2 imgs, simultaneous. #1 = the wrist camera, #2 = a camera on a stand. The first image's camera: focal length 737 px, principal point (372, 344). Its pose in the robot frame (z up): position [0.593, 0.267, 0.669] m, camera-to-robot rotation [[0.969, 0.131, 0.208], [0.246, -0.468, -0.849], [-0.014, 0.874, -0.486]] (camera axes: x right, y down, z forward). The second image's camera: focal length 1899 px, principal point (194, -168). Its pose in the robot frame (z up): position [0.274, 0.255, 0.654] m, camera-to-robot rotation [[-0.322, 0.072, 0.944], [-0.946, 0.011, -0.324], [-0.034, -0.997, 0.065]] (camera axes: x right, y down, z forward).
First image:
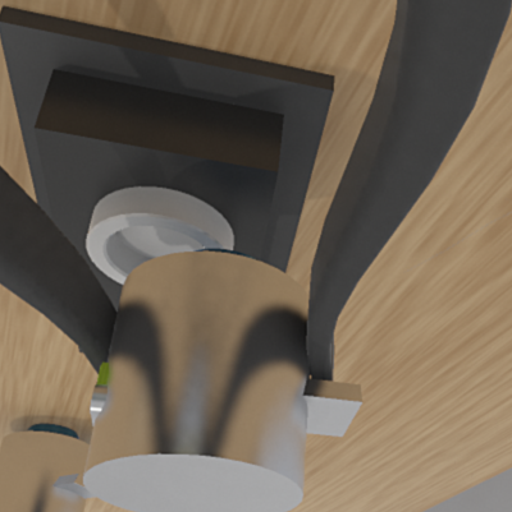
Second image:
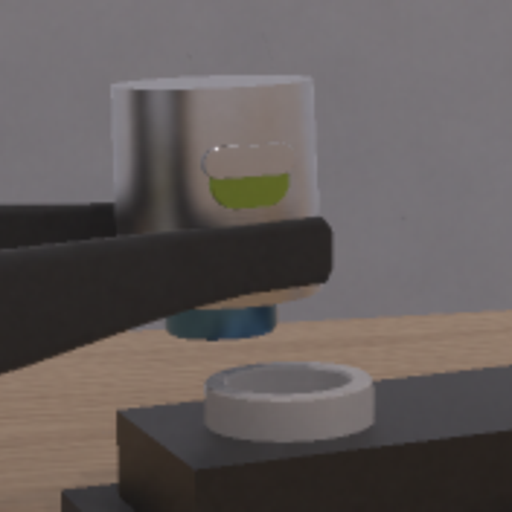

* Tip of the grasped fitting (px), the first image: (223, 277)
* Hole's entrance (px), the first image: (159, 259)
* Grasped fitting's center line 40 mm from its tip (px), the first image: (198, 472)
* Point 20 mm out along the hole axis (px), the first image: (143, 344)
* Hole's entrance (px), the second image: (288, 379)
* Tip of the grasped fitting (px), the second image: (221, 329)
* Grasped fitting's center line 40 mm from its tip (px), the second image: (212, 101)
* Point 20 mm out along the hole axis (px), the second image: (283, 260)
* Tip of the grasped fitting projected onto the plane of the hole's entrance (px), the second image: (222, 368)
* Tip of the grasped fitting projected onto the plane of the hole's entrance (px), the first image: (227, 249)
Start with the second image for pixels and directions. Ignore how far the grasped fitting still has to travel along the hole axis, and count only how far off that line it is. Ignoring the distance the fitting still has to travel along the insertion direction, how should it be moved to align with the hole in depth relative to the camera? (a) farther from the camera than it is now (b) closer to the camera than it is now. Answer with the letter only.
b
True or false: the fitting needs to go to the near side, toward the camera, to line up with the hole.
True
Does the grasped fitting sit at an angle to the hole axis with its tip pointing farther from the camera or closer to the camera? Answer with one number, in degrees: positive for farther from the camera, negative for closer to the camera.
0
